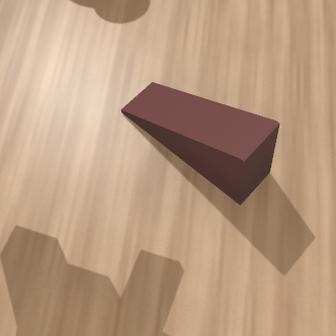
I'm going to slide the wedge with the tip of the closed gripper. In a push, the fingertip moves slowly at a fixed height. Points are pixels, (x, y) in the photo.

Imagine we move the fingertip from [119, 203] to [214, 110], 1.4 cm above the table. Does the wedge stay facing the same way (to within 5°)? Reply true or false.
false
